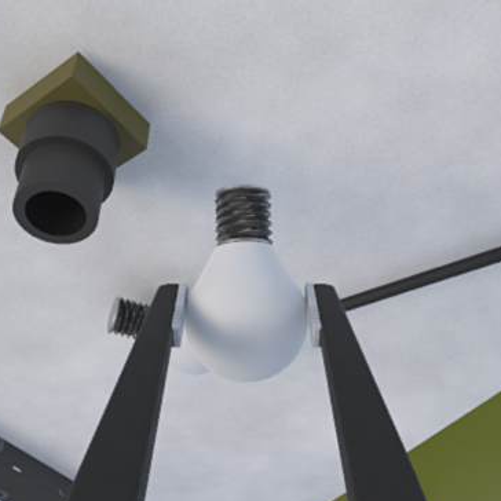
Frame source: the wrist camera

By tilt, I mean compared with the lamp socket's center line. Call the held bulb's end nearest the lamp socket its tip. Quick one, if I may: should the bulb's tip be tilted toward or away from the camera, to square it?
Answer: Away
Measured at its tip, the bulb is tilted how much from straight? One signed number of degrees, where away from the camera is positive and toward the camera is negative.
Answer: -31.8°
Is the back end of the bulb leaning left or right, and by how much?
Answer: Right, 6.6°
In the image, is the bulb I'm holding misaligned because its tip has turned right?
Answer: No
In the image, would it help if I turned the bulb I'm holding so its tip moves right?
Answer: Yes
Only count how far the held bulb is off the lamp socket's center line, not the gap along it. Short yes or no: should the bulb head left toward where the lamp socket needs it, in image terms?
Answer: Yes
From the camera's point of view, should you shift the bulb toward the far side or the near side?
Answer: The far side
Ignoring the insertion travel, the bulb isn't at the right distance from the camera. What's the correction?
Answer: Move it farther from the camera.
